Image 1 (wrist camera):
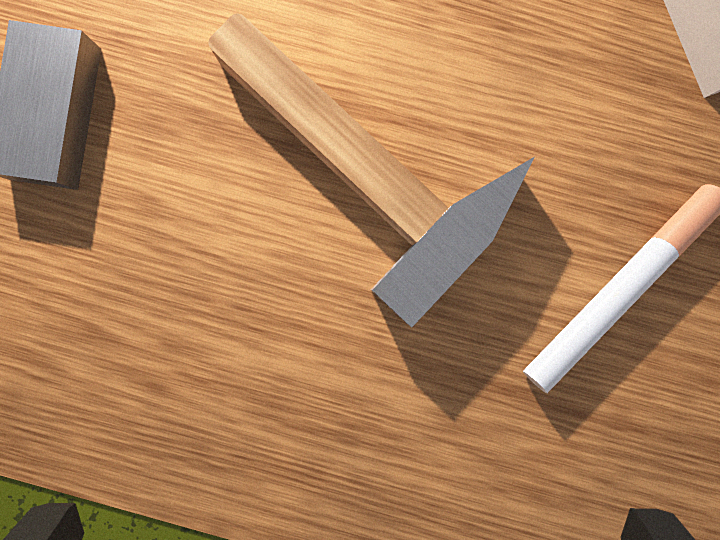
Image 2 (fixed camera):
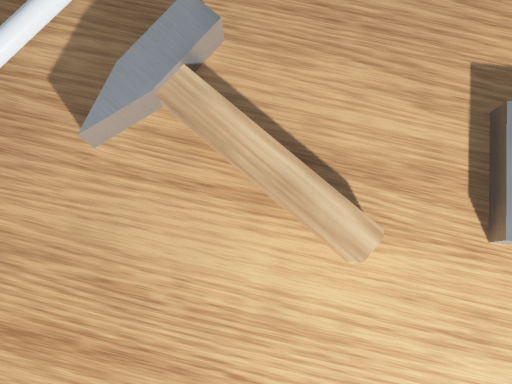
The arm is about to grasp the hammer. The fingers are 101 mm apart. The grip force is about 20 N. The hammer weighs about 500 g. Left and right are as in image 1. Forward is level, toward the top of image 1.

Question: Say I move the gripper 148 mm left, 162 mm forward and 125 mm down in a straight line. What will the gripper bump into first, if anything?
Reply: Nothing
